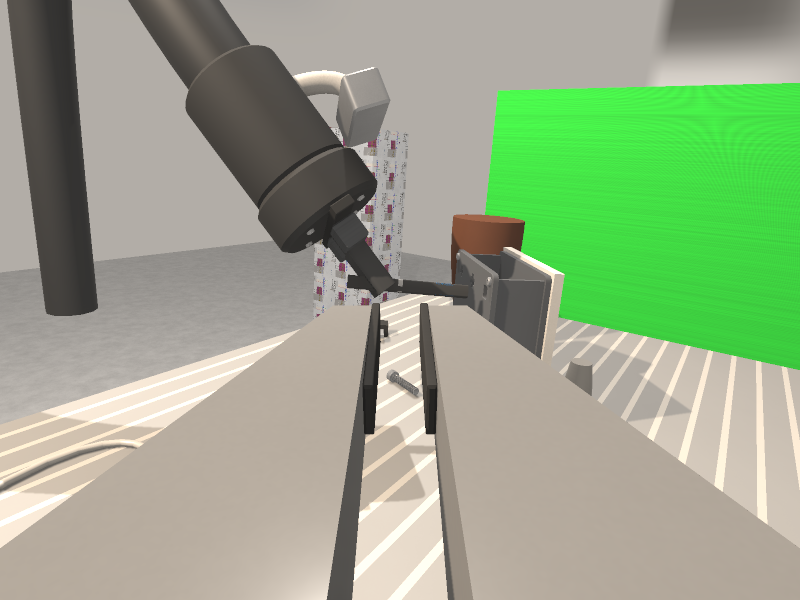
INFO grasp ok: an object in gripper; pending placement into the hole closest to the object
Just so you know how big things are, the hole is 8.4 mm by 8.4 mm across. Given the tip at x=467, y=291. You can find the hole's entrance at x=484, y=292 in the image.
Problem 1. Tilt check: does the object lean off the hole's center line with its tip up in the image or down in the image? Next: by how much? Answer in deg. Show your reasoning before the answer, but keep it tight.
Tip at x=467, y=291
50 mm back along its center line: x=391, y=285
If it were straight, that would be at x=391, y=289
The difference has a component of 4.6 px up in the image
At about 1.55 px/mm, that's 4.6 / 1.55 = 3.0 mm
Its tail end leans asin(3.0 / 50) = 3° that way, so its tip points down in the image
Answer: Down, 3°
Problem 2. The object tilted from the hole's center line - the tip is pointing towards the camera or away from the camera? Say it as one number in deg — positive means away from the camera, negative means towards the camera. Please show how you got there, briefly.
If it were straight, the object would be seen about 75° from end-on
It's seen about 80° from end-on
Its tail end leans 80 - 75 = 5° away from the camera, so its tip points towards the camera
Answer: -5
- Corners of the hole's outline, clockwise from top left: x=483, y=284, x=487, y=287, x=486, y=299, x=482, y=296
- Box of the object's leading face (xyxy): [465, 285, 468, 298]
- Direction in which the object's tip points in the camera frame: [0.99, 0.09, 0.05]
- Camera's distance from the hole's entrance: 33.4 cm
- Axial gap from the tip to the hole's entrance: 11.6 mm
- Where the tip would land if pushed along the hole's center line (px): x=484, y=292
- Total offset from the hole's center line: 0.9 mm
